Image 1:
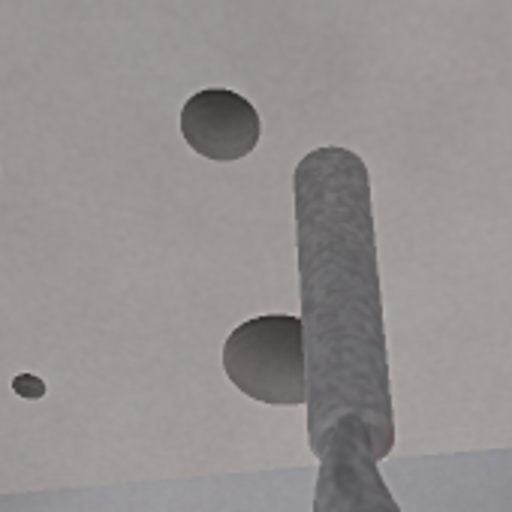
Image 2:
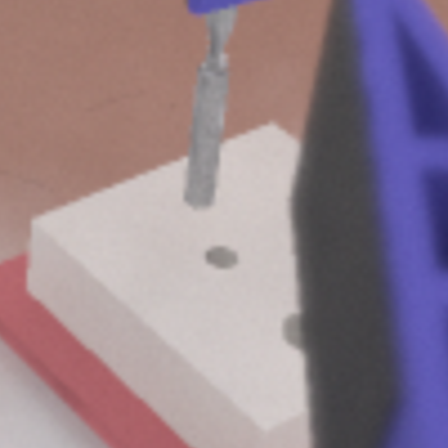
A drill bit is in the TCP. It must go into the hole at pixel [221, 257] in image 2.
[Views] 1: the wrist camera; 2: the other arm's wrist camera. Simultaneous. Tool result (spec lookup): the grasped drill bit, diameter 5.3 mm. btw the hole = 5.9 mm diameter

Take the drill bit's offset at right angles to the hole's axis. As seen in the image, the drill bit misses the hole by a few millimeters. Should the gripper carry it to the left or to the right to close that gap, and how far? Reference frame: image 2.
To the right, 5.3 mm
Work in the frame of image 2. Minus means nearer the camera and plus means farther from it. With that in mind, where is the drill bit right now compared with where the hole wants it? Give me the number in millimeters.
+6.4 mm
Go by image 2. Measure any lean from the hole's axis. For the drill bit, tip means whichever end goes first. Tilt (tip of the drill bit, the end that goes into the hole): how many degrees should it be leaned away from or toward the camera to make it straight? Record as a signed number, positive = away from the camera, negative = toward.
5°
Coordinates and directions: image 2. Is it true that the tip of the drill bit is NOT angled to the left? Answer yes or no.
yes
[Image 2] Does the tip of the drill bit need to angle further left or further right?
Further left
